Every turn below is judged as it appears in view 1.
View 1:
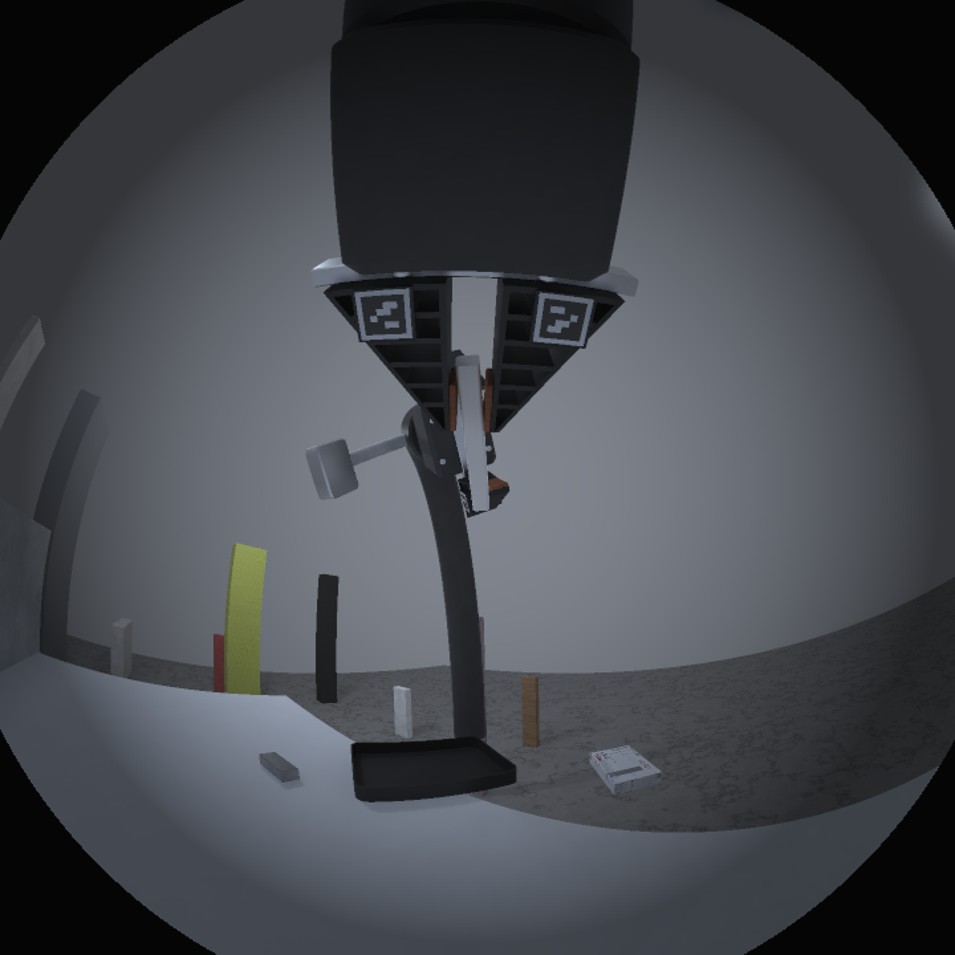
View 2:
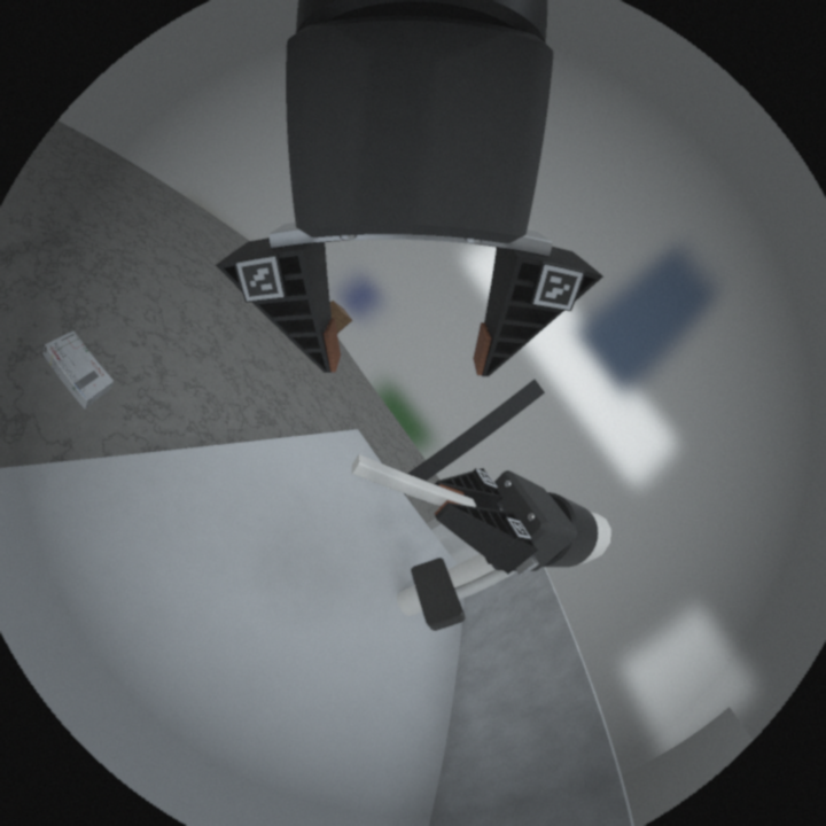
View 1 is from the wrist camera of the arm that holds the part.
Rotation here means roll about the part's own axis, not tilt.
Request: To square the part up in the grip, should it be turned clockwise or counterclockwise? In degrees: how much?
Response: 0°
